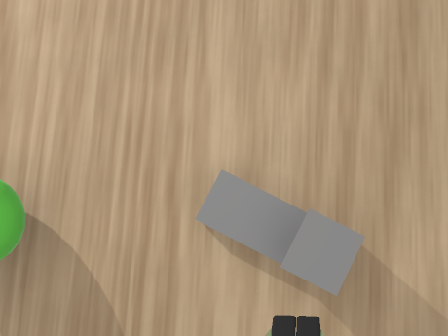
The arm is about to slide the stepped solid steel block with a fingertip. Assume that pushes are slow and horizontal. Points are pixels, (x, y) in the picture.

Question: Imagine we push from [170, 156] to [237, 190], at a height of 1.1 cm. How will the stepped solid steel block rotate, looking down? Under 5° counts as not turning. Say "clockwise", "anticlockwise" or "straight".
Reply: straight
